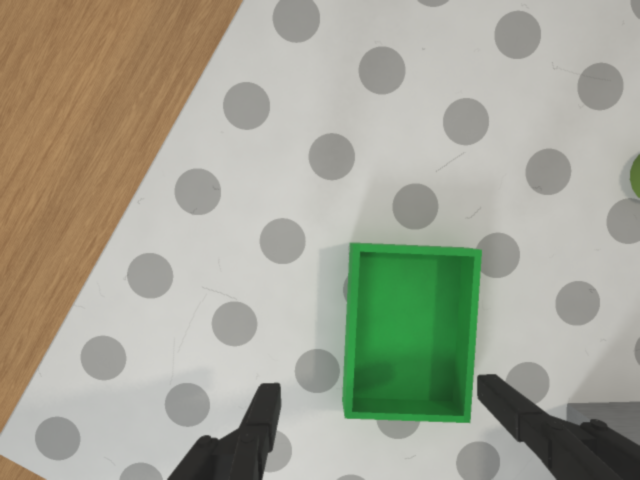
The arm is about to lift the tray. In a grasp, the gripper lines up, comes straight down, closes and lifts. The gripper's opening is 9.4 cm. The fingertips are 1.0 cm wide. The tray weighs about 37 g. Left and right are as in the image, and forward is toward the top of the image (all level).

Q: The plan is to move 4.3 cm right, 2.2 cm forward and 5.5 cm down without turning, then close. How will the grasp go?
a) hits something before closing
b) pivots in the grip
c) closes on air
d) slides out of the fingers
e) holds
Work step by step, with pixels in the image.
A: Open fingertips: (355, 316) and (499, 310)
Their height above the table: -1.2 cm
Way in: a finger hits the tray at (348, 342).
Answer: a

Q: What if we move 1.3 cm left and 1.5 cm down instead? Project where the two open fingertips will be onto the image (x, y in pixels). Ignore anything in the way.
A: (258, 379) and (436, 372)

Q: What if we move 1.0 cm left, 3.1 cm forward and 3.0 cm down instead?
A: (269, 313) and (434, 307)

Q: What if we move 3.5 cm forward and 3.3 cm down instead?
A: (287, 305) and (448, 298)

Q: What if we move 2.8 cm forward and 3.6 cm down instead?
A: (287, 315) and (446, 309)

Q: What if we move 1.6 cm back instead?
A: (281, 427) and (475, 419)

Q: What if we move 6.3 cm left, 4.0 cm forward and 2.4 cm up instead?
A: (115, 328) and (352, 319)
